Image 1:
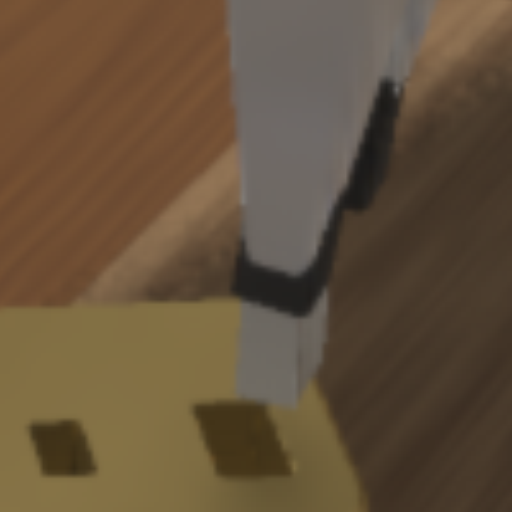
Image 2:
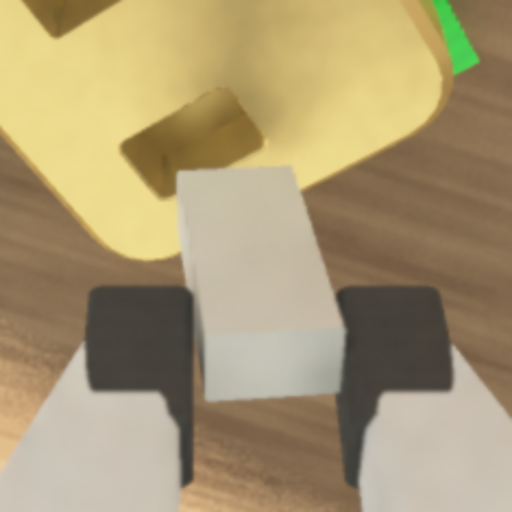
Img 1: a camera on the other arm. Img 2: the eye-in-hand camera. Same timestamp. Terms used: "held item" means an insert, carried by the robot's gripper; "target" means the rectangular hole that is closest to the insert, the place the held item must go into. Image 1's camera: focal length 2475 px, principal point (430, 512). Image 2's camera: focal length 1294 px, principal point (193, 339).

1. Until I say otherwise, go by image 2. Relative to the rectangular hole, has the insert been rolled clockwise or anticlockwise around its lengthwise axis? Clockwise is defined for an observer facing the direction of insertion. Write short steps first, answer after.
Across its tip, its midline runs from (177, 201) to (291, 195)
Matched to the rectangular hole, that would run from (186, 228) to (283, 168)
So it's rolled about 33° clockwise
Final answer: Clockwise
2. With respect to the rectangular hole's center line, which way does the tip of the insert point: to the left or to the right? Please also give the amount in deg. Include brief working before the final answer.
Tip at (234, 198)
20 mm back along its center line: (261, 311)
If it were straight, that would be at (239, 330)
The difference has a component of 21.8 px to the right
At about 11.05 px/mm, that's 21.8 / 11.05 = 2.0 mm
Its rear end leans asin(2.0 / 20) = 6° that way, so its tip points to the left
Final answer: Left, 6 degrees
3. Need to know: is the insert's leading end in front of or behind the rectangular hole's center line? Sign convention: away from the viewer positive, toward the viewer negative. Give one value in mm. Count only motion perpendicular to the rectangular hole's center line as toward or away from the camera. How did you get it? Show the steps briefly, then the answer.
Image 2: tip at (234, 198), rectangular hole at (193, 146)
Image 1: tip at (278, 377), rectangular hole at (242, 437)
Let g be the gap along the axis, d the offset away from image 2's camera, and s the offset to the right in image 2
s ≈ 4.2 mm
In image 2 it looks 5.3 mm out along the axis: 0.56 g + 0.83 d - 0.02 s = 5.3
In image 1 it looks 7.4 mm out along the axis: 0.78 g - 0.11 d + 0.61 s = 7.4
Solving: g = 6.5 mm, d = 2.1 mm
Final answer: 2.1
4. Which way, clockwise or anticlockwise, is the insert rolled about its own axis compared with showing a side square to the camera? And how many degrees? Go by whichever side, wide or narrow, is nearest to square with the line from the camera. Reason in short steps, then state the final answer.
Across its tip, its midline runs from (177, 201) to (291, 195)
Square to the camera, that would run from (178, 212) to (290, 184)
So it's rolled about 12° clockwise
Final answer: Clockwise, 12 degrees
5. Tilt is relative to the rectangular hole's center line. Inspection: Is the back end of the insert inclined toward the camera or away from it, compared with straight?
The back end is inclined 6° toward the camera.
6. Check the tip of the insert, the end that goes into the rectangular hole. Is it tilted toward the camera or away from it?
Away from it
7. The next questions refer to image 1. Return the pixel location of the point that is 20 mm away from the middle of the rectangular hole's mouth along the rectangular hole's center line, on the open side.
(268, 295)
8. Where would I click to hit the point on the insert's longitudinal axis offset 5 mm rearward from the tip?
(282, 339)
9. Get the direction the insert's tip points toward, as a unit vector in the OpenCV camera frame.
[-0.11, 0.83, 0.54]
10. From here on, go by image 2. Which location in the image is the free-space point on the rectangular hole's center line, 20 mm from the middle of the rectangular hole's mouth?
(193, 268)
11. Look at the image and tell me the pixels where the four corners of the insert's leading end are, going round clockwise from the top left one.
(176, 171), (293, 165), (290, 224), (177, 231)
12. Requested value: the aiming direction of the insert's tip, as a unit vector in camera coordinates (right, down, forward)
[-0.10, -0.59, 0.80]
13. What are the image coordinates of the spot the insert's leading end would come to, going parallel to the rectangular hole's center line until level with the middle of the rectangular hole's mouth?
(233, 161)
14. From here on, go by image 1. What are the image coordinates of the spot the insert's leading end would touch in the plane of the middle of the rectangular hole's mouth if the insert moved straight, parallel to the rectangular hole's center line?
(270, 421)
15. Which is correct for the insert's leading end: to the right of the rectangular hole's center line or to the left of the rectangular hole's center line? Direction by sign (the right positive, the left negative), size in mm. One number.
2.7
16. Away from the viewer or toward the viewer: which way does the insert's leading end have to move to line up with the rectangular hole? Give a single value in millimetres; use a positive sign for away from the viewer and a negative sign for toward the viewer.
-3.8
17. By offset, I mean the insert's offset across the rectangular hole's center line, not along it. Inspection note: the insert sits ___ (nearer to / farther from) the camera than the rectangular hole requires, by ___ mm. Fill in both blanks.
Farther from, 3.8 mm
